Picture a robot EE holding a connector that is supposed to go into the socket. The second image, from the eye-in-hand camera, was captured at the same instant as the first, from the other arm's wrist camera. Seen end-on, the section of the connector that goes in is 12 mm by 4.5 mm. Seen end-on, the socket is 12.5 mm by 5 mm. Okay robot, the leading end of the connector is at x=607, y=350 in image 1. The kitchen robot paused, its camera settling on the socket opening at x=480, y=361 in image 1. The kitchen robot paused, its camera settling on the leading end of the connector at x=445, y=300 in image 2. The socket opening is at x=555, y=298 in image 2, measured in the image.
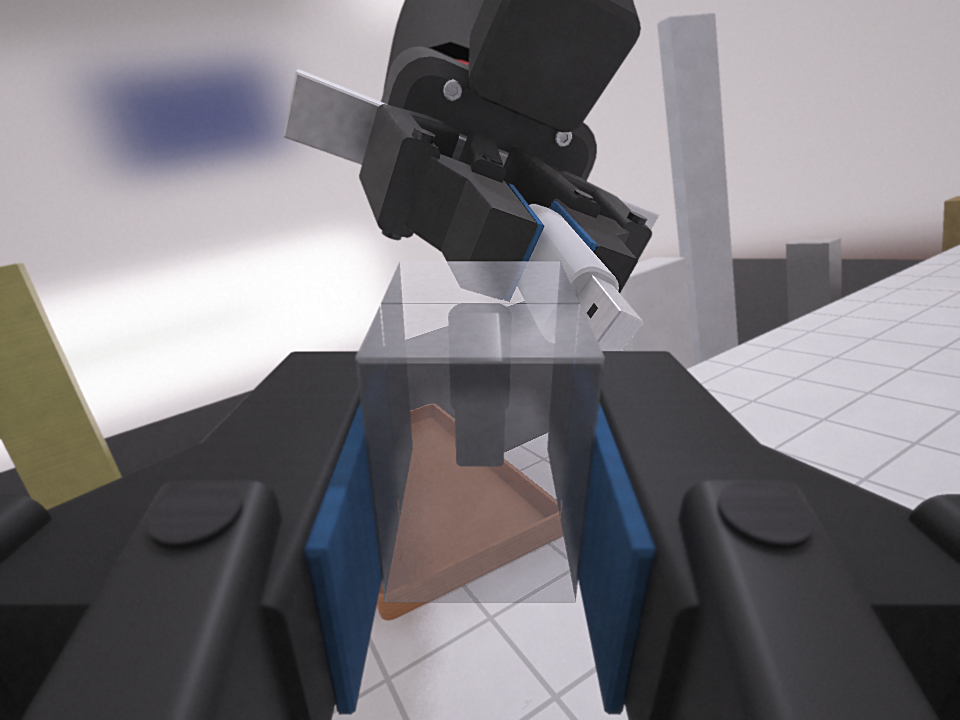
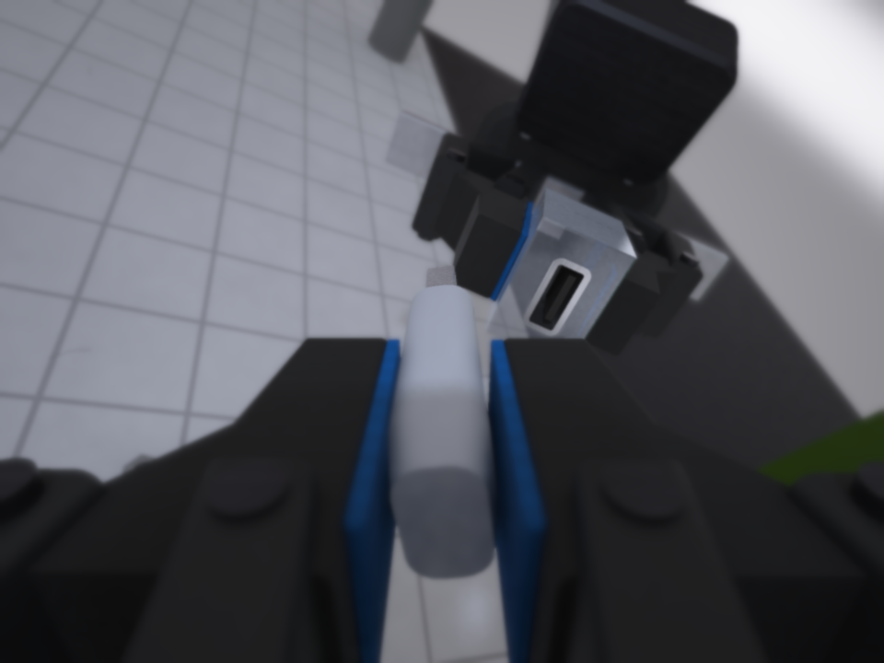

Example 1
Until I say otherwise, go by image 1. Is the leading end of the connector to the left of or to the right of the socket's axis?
right

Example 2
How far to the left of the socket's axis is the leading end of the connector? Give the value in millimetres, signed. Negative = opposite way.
-16.2

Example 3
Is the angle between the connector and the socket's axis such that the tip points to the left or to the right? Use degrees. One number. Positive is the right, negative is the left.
+7

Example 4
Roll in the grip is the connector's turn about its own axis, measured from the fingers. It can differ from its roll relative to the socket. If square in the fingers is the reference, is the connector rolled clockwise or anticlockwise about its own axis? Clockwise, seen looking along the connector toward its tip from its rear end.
anticlockwise

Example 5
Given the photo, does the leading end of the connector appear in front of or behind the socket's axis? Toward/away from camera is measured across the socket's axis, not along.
behind

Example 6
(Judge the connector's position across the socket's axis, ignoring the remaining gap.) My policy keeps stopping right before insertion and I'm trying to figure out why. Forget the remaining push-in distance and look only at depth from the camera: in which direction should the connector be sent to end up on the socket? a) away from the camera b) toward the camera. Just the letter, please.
b

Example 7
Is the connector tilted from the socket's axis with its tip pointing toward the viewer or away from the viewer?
away

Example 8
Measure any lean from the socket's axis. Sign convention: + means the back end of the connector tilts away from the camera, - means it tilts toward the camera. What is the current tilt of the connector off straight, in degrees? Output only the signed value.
-9

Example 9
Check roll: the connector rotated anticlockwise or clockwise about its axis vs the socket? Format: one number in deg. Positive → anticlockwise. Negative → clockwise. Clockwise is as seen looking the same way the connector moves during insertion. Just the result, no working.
+29
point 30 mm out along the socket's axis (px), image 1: x=480, y=280
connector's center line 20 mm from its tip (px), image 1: x=565, y=288
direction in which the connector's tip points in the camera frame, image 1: [0.16, 0.55, -0.82]
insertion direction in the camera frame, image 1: [0.00, 0.45, -0.89]
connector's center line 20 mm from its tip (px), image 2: x=445, y=357
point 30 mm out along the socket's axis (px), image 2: x=554, y=392
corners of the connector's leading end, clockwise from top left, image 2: x=426, y=267, x=454, y=264, x=463, y=331, x=436, y=334
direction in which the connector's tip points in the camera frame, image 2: [0.01, -0.43, 0.90]
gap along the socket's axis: 11.0 mm
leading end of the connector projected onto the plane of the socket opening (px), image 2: x=456, y=276
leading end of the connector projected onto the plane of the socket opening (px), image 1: x=626, y=389
